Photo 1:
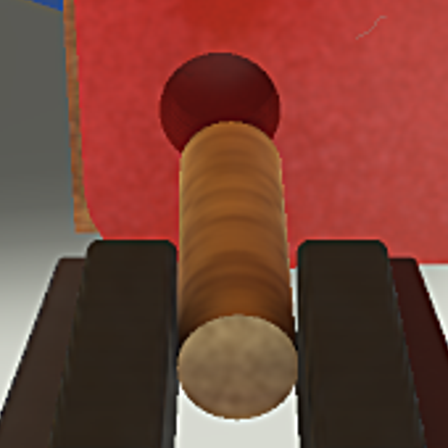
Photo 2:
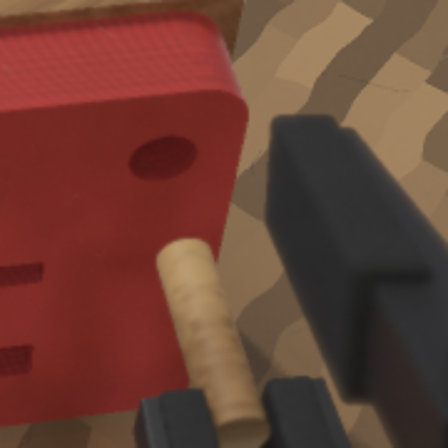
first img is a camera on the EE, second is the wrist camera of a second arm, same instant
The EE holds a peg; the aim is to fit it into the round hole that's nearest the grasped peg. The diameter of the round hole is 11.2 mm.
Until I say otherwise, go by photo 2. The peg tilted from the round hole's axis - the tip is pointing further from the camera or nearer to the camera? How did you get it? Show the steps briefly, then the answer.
If it were straight, the peg would be seen about 57° from end-on
It's seen about 51° from end-on
Its tail end leans 57 - 51 = 6° nearer to the camera, so its tip points further from the camera
Answer: further
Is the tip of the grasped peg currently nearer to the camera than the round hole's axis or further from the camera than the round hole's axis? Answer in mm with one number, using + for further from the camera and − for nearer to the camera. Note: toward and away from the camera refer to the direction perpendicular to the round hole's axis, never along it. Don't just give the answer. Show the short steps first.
Photo 2: tip at (183, 257), round hole at (163, 158)
Photo 1: tip at (230, 167), round hole at (220, 110)
Let g be the gap along the axis, d the offset away from photo 2's camera, and s the offset to the right in photo 2
s ≈ -1.3 mm
In photo 2 it looks 14.9 mm out along the axis: 0.8 g + 0.59 d = 14.9
In photo 1 it looks 4.7 mm out along the axis: 0.31 g - 0.9 d + 0.3 s = 4.7
Solving: g = 18.2 mm, d = 0.6 mm
Answer: 0.6
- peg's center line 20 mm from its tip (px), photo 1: (235, 287)
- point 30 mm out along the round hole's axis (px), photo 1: (217, 231)
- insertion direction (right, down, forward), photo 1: [0.00, -0.30, 0.95]
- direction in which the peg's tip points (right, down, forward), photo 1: [-0.02, -0.40, 0.92]
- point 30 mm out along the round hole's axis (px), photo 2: (211, 321)
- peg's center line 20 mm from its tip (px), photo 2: (218, 367)
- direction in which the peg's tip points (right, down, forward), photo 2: [-0.13, -0.62, 0.77]
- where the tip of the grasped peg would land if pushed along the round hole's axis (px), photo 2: (156, 163)
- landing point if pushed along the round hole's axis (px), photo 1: (231, 100)
